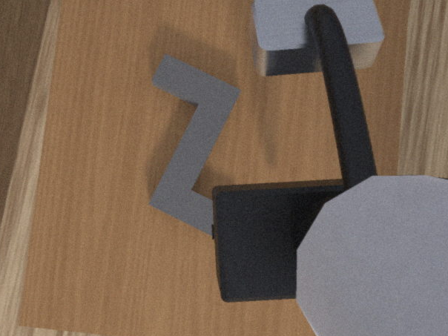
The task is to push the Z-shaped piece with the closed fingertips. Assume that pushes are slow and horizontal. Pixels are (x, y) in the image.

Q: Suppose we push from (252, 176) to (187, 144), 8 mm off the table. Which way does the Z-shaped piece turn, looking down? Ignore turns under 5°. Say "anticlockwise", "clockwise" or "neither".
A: neither
